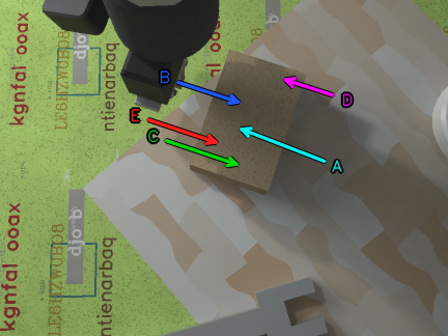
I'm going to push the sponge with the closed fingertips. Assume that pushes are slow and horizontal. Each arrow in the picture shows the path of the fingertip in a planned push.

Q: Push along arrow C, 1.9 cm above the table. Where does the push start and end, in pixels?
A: From (166, 140) to (236, 164)

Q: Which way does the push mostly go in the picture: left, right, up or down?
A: right

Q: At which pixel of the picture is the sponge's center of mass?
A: (247, 122)

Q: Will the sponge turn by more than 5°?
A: Yes
